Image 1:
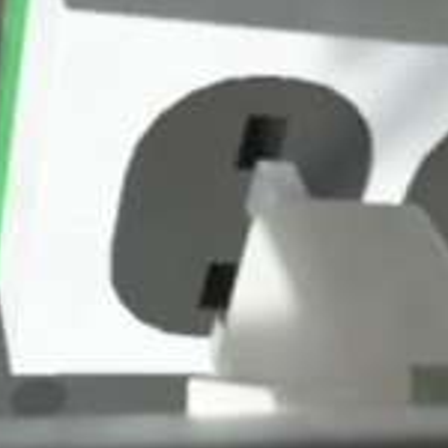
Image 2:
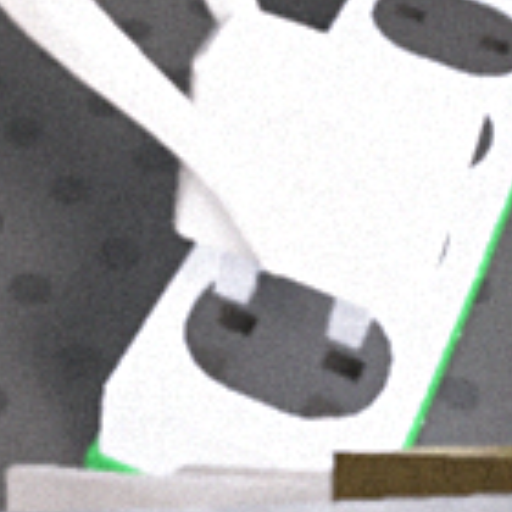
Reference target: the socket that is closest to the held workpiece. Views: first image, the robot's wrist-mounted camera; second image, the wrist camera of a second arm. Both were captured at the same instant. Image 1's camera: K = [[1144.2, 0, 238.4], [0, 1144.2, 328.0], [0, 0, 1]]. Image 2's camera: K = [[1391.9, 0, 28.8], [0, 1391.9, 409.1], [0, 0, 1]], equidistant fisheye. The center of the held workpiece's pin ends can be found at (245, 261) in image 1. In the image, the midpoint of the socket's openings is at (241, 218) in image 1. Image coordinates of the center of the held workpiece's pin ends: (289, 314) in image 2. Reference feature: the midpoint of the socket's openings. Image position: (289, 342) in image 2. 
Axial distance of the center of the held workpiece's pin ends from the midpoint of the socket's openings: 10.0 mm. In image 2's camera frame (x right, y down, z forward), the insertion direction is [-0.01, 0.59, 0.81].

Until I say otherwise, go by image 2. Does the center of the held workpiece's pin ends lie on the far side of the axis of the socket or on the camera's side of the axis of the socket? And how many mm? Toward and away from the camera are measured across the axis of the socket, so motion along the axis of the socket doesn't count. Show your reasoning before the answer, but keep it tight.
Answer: Image 2: tip at (289, 314), socket at (289, 342)
Image 1: tip at (245, 261), socket at (241, 218)
Let g be the gap along the axis, d the offset away from image 2's camera, and s the offset to the right in image 2
s ≈ -1.2 mm
In image 2 it looks 4.8 mm out along the axis: 0.65 g + 0.76 d = 4.8
In image 1 it looks -1.6 mm across the axis (right is positive): 0.93 d - 0.37 s = -1.6
Solving: g = 10.0 mm, d = -2.2 mm
Final answer: camera's side, 2.2 mm
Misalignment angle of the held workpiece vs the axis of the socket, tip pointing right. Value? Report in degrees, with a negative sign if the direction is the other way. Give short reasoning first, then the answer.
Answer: Tip at (289, 314)
50 mm back along its center line: (335, 105)
If it were straight, that would be at (338, 107)
The difference has a component of 3.9 px left
At about 6.44 px/mm, that's 3.9 / 6.44 = 0.6 mm
Its rear end leans asin(0.6 / 50) = 1° that way, so its tip points right
Final answer: 1
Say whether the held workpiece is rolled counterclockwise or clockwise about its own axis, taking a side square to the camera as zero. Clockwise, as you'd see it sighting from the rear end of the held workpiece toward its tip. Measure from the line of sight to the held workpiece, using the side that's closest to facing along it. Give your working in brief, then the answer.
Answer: Across its tip, its midline runs from (218, 286) to (361, 343)
Square to the camera, that would run from (213, 297) to (365, 332)
So it's rolled about 11° clockwise
Final answer: clockwise
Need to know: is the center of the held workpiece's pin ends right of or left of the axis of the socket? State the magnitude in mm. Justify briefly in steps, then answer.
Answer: Tip at (289, 314), socket at (289, 342)
Gap along the axis ≈ 10.0 mm
Pushed straight in, it lands at (281, 349)
Its miss has a component of 6.3 px left
Scale that way ≈ 5.32 px/mm
Offset = 6.3 / 5.32 = 1.2 mm
Final answer: left, 1.2 mm
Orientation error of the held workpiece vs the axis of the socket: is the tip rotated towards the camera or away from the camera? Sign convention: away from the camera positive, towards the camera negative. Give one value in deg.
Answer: 0
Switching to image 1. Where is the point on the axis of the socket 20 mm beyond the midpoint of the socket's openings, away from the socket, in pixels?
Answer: (286, 321)
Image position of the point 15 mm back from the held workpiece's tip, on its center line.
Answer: (282, 344)
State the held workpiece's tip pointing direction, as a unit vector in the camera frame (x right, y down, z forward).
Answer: [-0.26, -0.64, 0.72]
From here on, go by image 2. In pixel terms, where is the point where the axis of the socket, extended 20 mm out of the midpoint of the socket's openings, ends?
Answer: (307, 271)
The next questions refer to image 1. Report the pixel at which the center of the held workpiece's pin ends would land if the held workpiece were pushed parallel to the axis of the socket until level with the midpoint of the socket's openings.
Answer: (224, 212)
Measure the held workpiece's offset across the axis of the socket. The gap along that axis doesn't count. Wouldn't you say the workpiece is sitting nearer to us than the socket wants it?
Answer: Yes
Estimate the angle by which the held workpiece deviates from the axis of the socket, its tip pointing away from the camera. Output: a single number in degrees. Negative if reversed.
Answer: 1
